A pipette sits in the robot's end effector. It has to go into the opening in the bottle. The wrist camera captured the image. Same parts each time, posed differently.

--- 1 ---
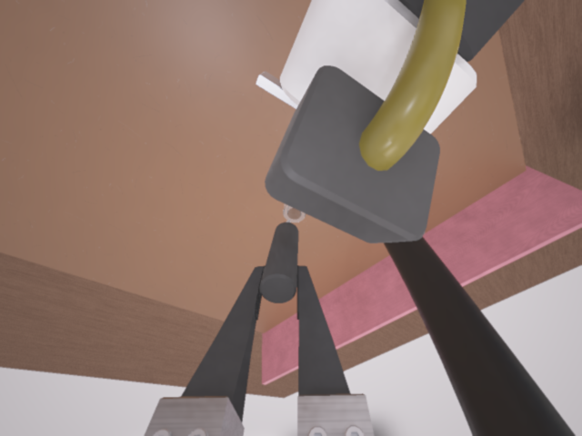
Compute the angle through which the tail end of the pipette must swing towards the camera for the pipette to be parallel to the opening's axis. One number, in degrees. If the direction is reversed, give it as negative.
-12
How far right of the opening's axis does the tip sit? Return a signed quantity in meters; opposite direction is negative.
-0.0037
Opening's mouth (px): [294, 213]
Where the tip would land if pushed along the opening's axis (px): [289, 213]
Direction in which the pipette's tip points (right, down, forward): [0.00, -0.38, 0.93]

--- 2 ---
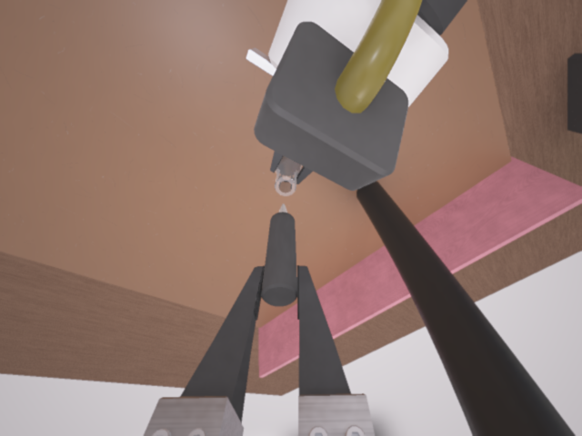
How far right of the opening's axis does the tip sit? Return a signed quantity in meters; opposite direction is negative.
0.0001
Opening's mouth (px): [285, 186]
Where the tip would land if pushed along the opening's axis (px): [285, 186]
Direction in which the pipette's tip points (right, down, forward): [-0.05, -0.57, 0.82]

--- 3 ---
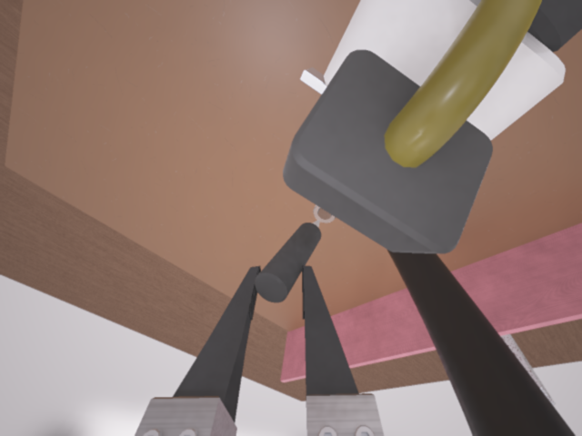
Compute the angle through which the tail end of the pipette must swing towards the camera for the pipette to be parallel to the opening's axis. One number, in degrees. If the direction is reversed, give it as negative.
-8
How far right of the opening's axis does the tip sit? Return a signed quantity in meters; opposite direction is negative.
-0.0025
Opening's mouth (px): [324, 213]
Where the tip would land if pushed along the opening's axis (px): [320, 214]
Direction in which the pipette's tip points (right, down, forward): [0.34, -0.37, 0.86]

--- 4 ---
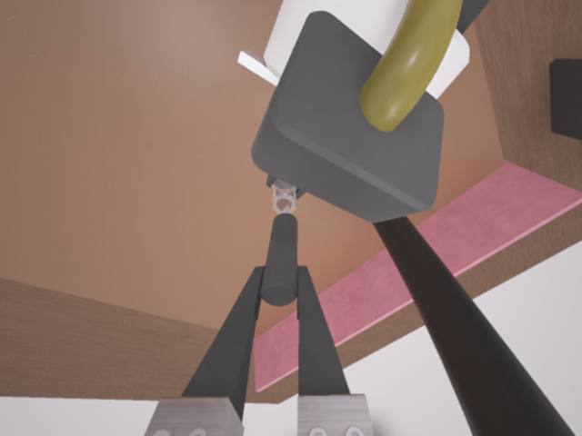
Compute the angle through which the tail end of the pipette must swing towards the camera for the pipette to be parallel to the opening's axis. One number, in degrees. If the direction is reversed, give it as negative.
0
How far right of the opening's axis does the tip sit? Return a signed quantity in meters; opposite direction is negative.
0.0021
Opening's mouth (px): [284, 204]
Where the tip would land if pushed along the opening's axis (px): [287, 204]
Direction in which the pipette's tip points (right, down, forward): [-0.01, -0.55, 0.83]

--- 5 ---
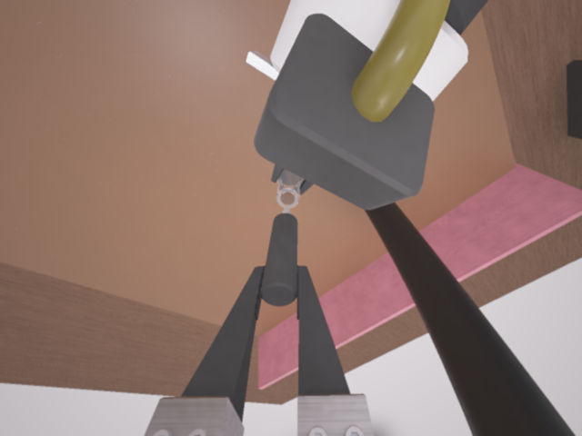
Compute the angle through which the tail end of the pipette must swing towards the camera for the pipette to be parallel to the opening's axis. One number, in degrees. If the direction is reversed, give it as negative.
0
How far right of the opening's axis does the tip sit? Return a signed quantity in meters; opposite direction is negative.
0.0000
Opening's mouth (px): [287, 198]
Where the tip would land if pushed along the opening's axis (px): [287, 198]
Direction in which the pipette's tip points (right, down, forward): [-0.01, -0.55, 0.83]

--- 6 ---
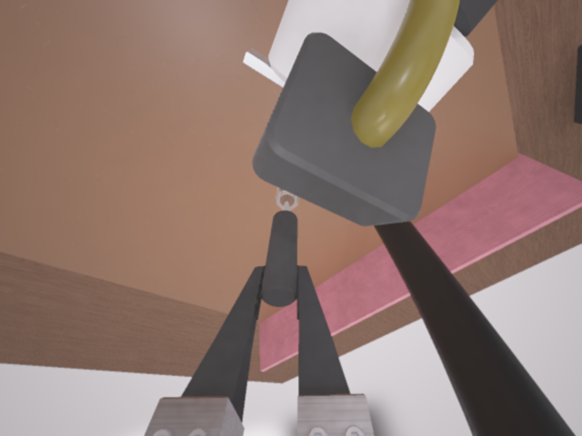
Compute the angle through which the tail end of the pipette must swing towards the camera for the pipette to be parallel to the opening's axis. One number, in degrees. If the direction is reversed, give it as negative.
0
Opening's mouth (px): [287, 200]
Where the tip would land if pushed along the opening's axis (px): [287, 194]
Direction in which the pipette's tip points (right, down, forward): [-0.01, -0.60, 0.80]

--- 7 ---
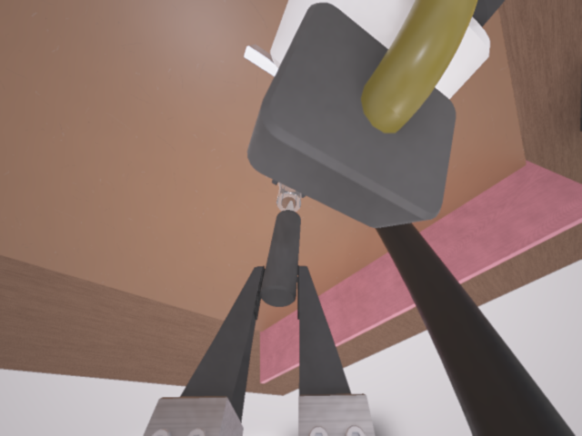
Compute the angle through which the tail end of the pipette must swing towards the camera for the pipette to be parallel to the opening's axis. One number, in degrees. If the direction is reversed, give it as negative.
3
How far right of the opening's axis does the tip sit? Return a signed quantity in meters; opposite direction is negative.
0.0015
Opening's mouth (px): [288, 203]
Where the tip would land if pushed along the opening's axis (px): [291, 200]
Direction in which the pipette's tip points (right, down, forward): [0.04, -0.61, 0.79]

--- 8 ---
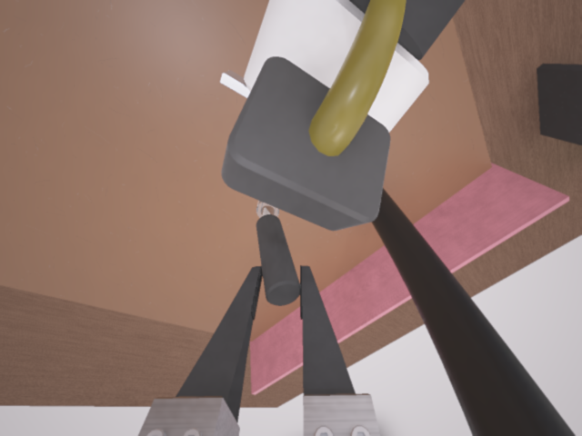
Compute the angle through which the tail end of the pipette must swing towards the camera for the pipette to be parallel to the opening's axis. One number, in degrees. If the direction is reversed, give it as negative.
-3
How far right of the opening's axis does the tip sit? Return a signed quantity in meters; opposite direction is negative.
-0.0022
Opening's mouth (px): [267, 211]
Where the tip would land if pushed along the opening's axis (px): [266, 201]
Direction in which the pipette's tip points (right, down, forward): [-0.25, -0.52, 0.82]
